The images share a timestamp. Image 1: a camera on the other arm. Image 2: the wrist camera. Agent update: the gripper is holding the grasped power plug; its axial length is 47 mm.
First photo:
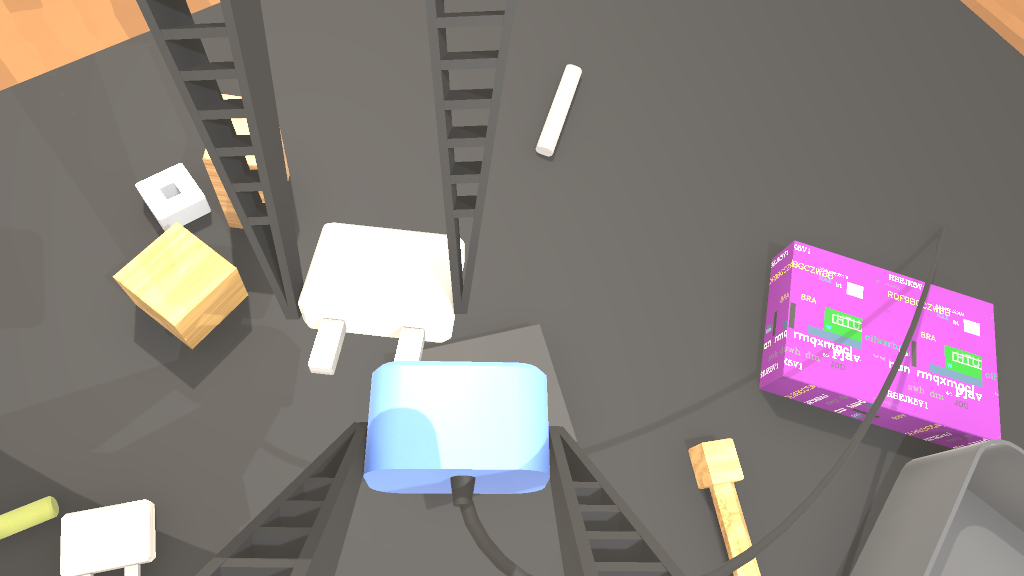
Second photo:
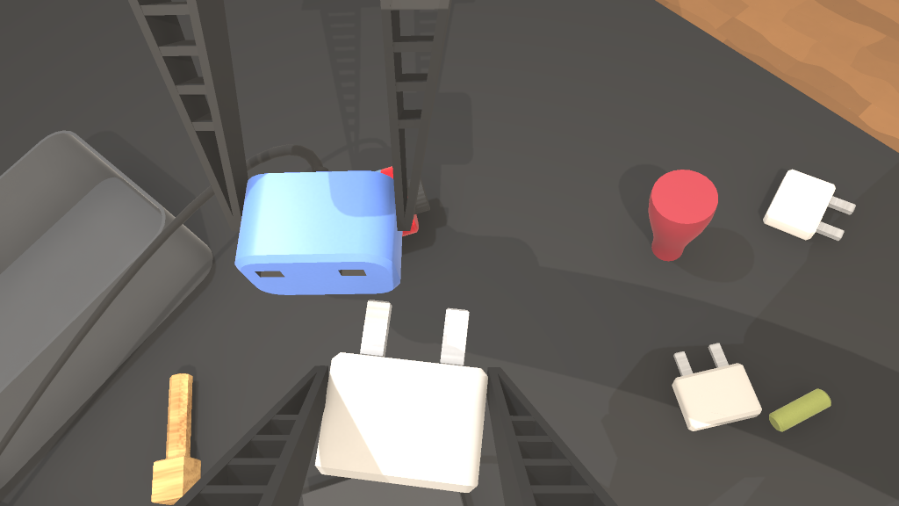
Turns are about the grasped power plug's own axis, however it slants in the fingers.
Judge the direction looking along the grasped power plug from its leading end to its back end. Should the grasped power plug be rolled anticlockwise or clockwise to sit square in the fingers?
Anticlockwise
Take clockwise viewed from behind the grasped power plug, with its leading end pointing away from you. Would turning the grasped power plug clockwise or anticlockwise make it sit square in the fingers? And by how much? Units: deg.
5° clockwise
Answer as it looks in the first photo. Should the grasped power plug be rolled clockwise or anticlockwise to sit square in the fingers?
Anticlockwise
